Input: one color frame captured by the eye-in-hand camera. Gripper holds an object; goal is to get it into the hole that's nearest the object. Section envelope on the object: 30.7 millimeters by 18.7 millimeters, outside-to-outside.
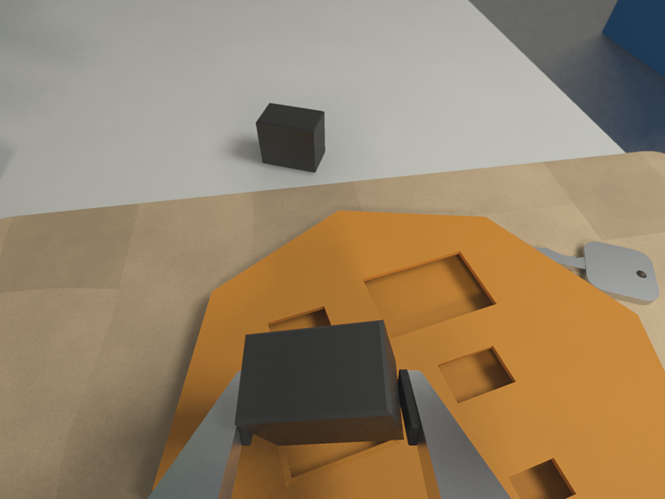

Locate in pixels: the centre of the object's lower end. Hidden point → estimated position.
(339, 402)
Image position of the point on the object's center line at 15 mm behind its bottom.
(324, 386)
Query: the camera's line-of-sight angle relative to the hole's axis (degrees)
15
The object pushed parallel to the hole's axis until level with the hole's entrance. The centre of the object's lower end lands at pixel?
(338, 431)
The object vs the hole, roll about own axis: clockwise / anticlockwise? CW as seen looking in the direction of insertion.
clockwise
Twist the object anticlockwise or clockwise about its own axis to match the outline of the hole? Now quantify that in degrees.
19 degrees anticlockwise
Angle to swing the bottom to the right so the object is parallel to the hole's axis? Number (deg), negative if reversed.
-13
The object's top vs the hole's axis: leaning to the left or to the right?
left
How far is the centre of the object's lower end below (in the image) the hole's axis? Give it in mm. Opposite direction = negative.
1.8
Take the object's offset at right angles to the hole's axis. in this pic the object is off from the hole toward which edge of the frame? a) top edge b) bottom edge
b
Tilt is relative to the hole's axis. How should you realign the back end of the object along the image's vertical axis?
Tilt it up
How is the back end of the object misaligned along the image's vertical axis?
Tilted down
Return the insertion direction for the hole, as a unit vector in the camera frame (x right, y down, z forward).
[0.01, 0.62, 0.78]
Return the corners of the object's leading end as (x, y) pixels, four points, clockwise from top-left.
(286, 374), (393, 365), (400, 436), (282, 442)
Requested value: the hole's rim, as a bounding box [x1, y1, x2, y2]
[275, 380, 391, 477]
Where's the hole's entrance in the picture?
(332, 425)
